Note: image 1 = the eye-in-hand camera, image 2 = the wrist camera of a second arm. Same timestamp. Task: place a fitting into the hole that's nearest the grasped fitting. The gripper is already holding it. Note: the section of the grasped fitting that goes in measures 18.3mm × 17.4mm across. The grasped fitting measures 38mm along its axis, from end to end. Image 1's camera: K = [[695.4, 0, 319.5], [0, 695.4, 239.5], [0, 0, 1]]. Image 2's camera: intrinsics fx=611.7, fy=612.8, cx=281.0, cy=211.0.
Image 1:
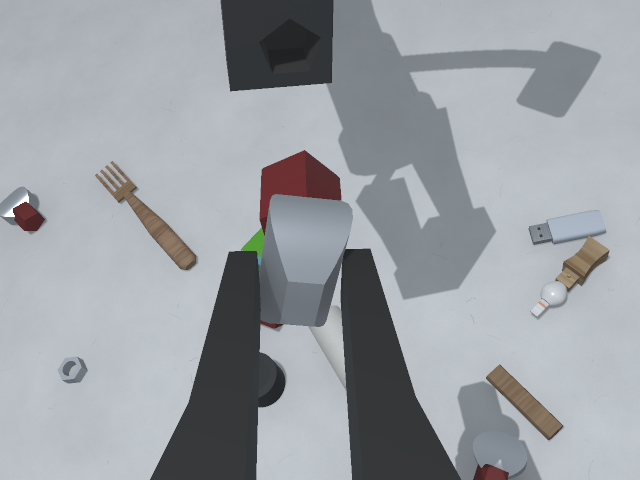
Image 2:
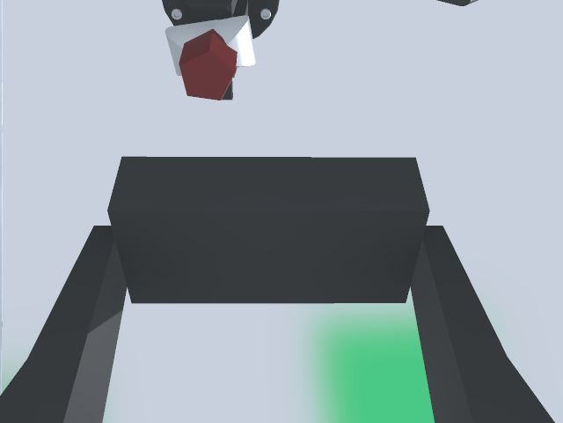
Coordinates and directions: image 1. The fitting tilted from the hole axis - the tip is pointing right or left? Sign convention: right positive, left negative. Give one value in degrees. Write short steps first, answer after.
Tip at (299, 180)
30 mm back along its center line: (300, 274)
If it were straight, that would be at (319, 272)
The difference has a component of 18.6 px left
At about 4.87 px/mm, that's 18.6 / 4.87 = 3.8 mm
Its rear end leans asin(3.8 / 30) = 7° that way, so its tip points right
=> 7
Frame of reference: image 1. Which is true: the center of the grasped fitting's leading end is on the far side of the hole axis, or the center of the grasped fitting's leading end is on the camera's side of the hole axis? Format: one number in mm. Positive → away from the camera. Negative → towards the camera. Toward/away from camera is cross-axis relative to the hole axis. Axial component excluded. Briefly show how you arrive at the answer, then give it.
Image 1: tip at (299, 180), hole at (290, 49)
Image 2: tip at (206, 77), hole at (184, 196)
Let g be the gap along the axis, d the offset away from image 1's camera, and s the offset to the right in image 1
s ≈ -6.1 mm
In image 1 it looks 29.4 mm out along the axis: 0.49 g + 0.87 d + 0.02 s = 29.4
In image 2 it looks 39.0 mm out along the axis: 0.69 g - 0.01 d + 0.72 s = 39.0
Solving: g = 62.9 mm, d = -1.5 mm
=> -1.5
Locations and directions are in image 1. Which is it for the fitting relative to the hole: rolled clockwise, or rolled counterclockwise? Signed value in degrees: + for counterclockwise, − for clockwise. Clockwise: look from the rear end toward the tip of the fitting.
-9
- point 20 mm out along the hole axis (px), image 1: (299, 84)
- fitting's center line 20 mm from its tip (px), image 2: (210, 52)
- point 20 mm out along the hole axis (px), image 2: (192, 145)
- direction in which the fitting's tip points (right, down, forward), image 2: [0.02, 0.61, -0.79]
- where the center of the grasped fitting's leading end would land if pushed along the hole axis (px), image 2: (187, 214)
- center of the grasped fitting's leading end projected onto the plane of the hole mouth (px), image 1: (269, 50)
